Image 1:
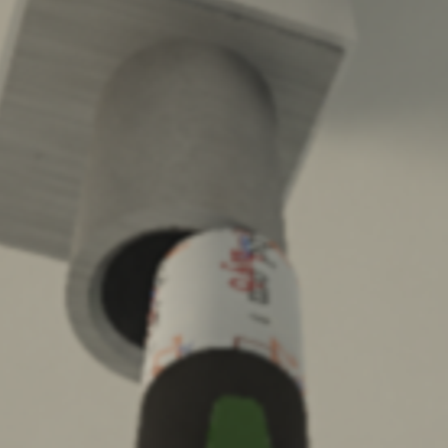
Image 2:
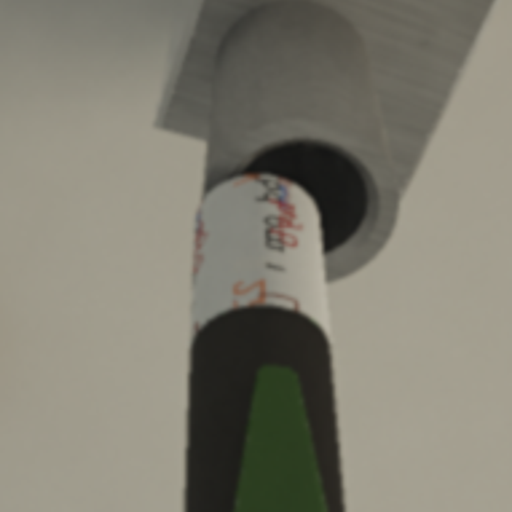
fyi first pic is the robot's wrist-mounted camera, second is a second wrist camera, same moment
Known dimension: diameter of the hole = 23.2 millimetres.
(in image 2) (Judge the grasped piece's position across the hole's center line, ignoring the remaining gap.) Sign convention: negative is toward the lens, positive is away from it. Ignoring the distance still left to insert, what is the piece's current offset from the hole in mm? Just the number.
2.3
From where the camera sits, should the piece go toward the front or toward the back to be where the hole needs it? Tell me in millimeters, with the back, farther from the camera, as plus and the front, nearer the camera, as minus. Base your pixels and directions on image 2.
-2.3 mm
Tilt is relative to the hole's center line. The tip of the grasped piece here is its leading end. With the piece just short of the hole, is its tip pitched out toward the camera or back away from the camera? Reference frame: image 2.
Out toward the camera
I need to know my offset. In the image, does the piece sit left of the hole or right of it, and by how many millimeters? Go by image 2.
Left of it, 7.4 mm
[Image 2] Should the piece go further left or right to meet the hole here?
right
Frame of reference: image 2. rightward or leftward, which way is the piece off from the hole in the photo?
leftward
